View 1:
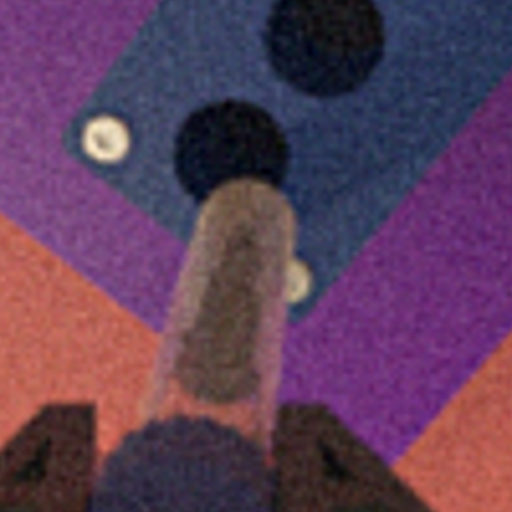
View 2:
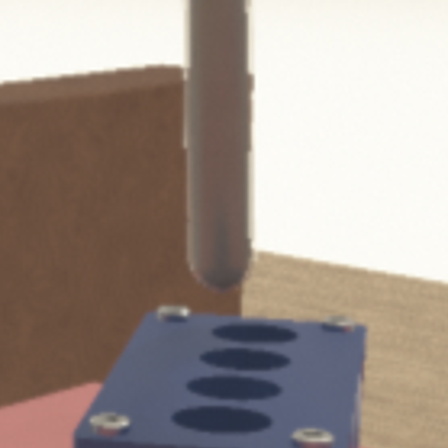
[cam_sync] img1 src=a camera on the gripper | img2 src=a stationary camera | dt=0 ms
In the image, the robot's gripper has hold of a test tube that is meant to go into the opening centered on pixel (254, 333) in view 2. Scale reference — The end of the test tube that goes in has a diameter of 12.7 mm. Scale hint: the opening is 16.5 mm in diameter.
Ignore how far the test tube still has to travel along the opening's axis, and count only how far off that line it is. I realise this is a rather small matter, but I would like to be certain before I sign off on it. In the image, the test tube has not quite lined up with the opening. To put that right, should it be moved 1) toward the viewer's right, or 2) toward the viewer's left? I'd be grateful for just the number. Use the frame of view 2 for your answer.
1

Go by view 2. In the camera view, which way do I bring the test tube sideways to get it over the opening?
To the right

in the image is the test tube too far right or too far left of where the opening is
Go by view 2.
too far left

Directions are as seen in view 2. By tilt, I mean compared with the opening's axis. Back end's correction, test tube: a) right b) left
a

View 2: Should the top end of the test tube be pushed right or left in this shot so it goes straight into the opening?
Right.

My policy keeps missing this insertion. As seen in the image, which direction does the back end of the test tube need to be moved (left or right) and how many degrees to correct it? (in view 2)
Right, 4 degrees

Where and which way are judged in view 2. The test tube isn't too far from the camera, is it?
Yes, it is.
